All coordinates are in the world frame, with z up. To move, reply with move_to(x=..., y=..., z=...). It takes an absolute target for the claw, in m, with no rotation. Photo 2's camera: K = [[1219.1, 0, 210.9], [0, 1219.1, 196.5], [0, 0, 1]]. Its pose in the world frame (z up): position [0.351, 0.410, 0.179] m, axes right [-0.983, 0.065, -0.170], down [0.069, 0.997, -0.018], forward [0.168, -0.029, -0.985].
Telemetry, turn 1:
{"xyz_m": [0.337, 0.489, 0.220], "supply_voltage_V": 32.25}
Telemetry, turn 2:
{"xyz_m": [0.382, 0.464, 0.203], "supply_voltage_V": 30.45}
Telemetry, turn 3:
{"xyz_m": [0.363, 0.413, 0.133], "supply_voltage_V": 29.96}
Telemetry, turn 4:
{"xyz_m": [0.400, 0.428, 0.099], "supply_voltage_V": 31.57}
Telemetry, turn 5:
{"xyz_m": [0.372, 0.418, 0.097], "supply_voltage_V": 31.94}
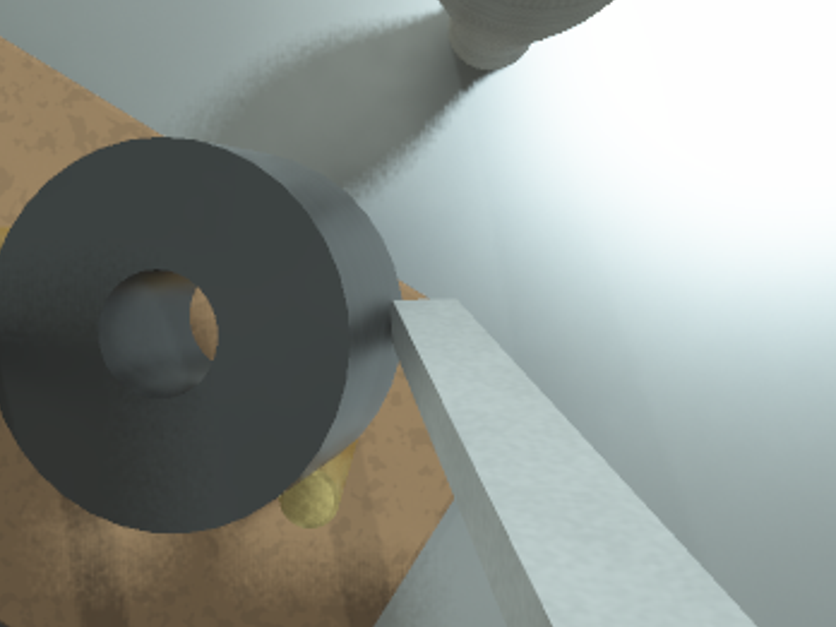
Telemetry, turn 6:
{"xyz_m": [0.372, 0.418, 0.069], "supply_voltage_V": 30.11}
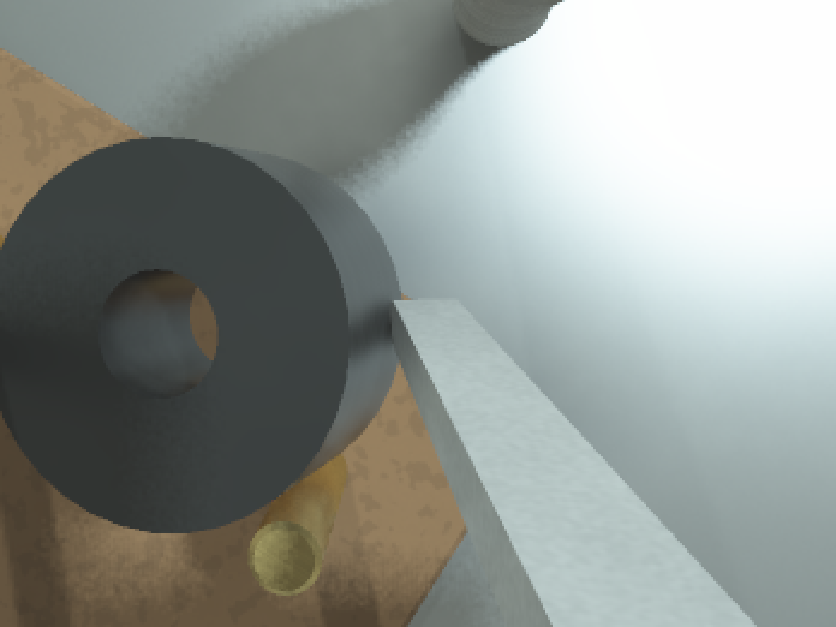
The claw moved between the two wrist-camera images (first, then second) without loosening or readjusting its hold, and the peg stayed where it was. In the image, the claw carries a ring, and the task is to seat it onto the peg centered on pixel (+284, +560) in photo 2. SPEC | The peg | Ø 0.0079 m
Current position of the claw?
[0.372, 0.418, 0.069]
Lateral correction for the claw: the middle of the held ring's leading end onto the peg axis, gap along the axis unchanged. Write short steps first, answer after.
Now at [0.372, 0.418, 0.069]
Move by [-0.002, 0.026, 0.000]
x: 0.372 - 0.002 = 0.370
y: 0.418 + 0.026 = 0.444
z: 0.069 + 0.000 = 0.069
Answer: move_to(x=0.370, y=0.444, z=0.069)
